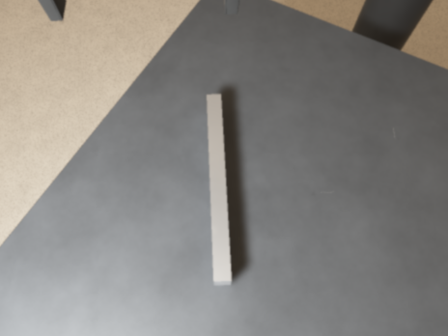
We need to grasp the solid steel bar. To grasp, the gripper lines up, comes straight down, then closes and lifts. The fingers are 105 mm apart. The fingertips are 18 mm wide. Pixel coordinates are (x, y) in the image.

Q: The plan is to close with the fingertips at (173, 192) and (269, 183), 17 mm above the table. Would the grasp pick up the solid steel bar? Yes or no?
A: Yes
